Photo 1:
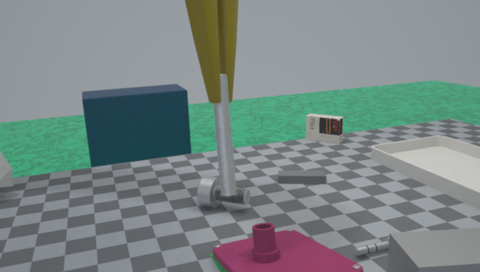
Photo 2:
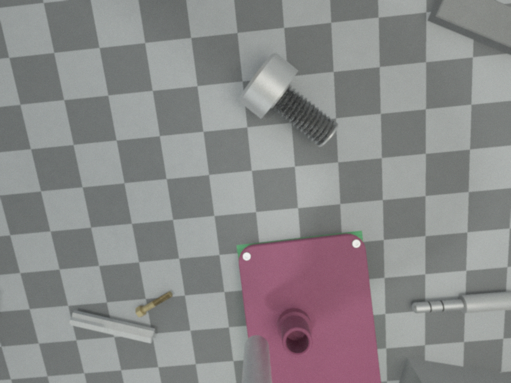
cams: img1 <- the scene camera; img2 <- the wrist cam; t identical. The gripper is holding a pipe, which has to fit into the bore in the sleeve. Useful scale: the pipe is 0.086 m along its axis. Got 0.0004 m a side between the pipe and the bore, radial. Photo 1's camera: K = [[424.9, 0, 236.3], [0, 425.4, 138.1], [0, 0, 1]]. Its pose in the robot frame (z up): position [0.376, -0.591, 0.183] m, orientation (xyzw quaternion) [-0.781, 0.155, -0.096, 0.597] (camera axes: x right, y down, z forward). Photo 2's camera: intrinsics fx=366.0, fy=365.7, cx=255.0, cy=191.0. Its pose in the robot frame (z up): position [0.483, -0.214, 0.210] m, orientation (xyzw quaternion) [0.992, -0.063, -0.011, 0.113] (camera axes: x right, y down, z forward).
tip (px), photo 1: (228,194)
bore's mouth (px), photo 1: (263,226)
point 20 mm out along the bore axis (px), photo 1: (260,198)
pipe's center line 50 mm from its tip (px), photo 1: (223,125)
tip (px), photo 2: (256,347)
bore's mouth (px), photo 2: (297,342)
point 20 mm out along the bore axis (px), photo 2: (300,361)
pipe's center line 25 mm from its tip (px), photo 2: (256,374)
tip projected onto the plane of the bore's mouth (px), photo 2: (257,326)
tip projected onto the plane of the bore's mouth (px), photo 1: (232,227)
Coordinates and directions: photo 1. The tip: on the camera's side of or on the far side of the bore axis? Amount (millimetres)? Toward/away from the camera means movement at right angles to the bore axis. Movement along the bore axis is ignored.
far side, 3.8 mm
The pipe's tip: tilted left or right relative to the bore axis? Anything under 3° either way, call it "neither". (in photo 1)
neither
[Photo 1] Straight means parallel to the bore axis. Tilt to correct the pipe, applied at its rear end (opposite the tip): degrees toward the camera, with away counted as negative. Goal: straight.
2.3°
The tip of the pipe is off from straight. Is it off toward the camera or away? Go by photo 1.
toward
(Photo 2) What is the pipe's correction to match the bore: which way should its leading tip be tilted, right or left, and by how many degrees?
Right, 1.9 degrees
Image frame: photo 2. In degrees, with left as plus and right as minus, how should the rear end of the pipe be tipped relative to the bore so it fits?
+1.9°
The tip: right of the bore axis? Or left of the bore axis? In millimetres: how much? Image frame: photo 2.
left, 20.3 mm
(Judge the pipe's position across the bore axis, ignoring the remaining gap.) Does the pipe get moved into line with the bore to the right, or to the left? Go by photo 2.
right
